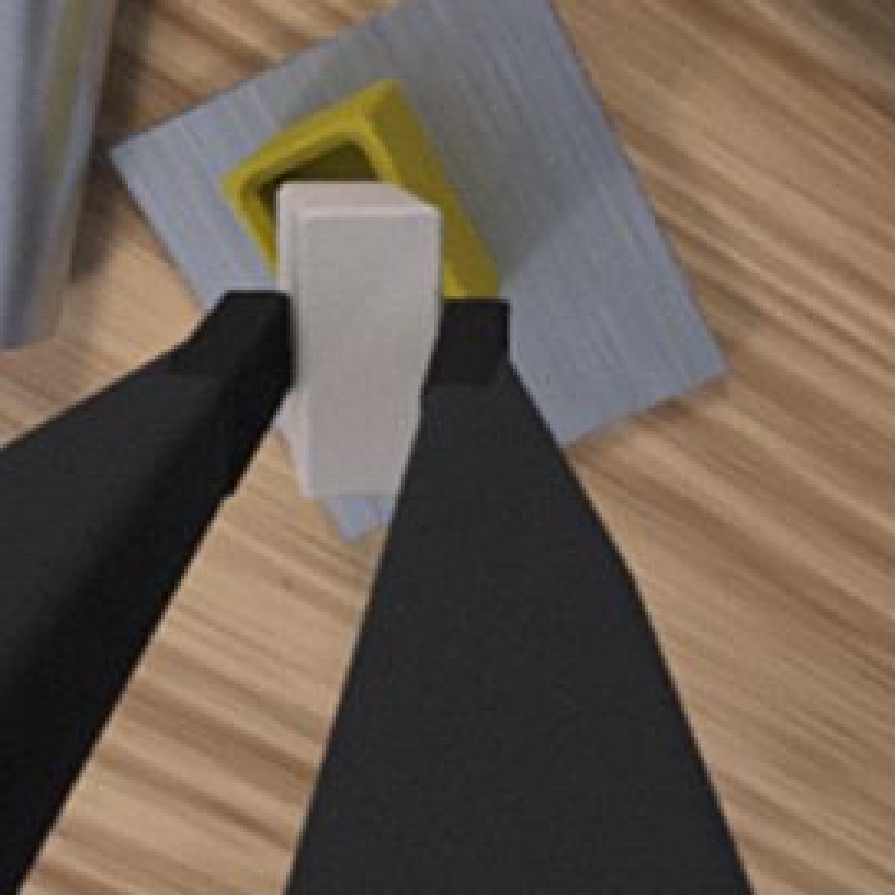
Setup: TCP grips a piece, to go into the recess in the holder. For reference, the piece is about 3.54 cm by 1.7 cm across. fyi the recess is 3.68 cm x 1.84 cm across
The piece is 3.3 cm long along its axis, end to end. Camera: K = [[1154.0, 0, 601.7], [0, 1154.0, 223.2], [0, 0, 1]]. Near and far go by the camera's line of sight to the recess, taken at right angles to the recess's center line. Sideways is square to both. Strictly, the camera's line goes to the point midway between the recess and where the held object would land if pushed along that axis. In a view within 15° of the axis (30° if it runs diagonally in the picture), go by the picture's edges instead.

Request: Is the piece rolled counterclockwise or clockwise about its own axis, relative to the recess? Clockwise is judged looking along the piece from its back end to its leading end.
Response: clockwise
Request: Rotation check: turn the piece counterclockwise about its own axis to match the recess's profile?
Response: yes
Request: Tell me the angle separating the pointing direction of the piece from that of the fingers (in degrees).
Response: 19.9
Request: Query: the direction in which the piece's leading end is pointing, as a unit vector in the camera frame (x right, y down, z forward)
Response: [-0.34, -0.13, 0.93]
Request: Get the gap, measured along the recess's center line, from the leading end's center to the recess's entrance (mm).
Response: 10.9
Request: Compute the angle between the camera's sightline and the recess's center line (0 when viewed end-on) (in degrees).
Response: 21.0
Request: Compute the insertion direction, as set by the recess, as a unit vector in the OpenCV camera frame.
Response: [-0.03, -0.28, 0.96]
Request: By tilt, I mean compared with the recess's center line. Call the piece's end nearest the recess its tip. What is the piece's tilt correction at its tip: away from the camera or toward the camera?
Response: The tip needs 16.2° toward the camera.
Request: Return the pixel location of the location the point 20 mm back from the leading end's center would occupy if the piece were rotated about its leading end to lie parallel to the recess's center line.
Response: (310, 356)
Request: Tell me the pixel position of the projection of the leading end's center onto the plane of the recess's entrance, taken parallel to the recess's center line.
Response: (352, 278)
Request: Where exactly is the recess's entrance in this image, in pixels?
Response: (360, 269)
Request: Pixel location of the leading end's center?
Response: (338, 302)
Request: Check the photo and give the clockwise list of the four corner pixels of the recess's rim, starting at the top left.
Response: (247, 190), (354, 138), (468, 344), (365, 391)
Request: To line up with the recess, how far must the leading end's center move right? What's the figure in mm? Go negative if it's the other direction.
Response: 0.5
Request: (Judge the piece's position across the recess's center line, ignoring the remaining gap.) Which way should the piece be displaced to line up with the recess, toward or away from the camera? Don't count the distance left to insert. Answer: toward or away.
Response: toward
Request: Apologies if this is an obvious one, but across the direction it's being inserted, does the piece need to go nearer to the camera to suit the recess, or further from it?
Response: nearer
